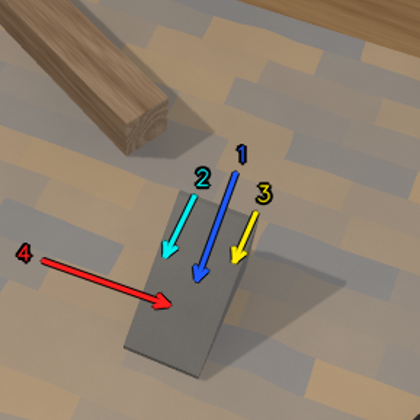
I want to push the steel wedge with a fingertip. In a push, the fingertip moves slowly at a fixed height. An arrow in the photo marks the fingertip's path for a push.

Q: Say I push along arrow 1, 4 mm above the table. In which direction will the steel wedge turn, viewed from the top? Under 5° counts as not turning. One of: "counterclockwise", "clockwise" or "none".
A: none
